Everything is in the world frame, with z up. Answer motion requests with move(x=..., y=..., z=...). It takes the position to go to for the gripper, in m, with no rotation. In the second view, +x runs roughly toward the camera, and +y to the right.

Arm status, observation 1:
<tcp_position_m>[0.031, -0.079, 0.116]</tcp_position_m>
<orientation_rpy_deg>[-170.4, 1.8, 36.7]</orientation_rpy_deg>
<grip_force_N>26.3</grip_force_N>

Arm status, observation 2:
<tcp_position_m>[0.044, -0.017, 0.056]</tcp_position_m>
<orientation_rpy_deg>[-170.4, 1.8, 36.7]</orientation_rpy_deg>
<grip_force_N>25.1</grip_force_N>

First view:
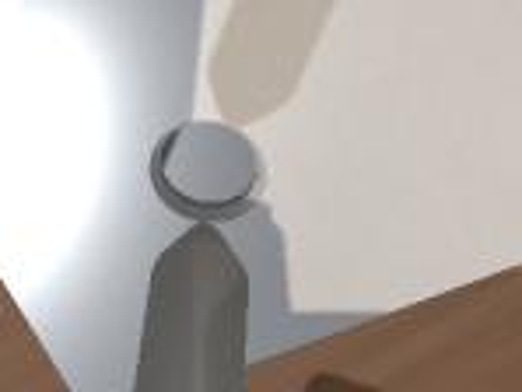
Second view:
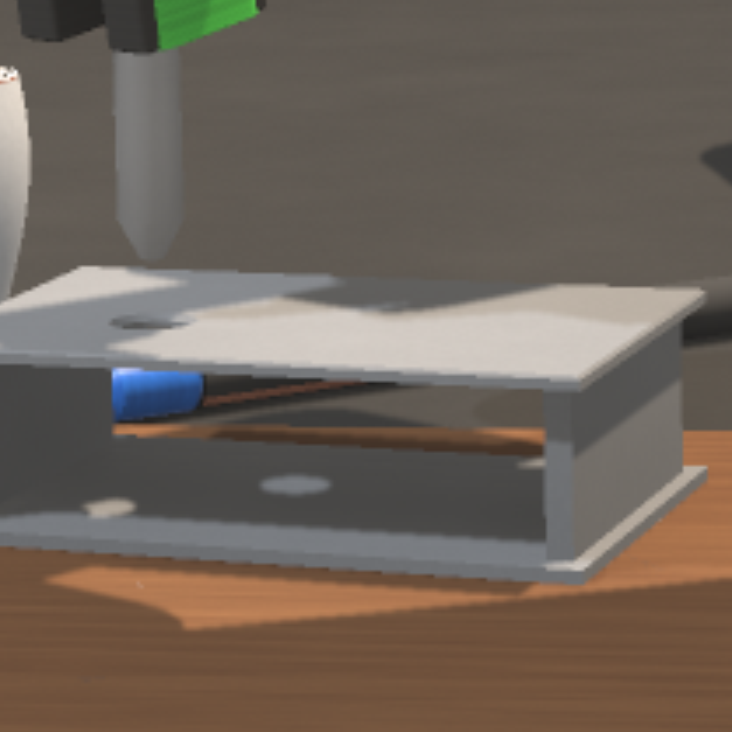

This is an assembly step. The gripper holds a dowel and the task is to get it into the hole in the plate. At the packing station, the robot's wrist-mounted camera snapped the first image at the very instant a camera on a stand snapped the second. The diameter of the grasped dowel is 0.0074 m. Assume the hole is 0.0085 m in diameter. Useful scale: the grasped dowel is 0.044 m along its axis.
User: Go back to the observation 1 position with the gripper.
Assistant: move(x=0.031, y=-0.079, z=0.116)
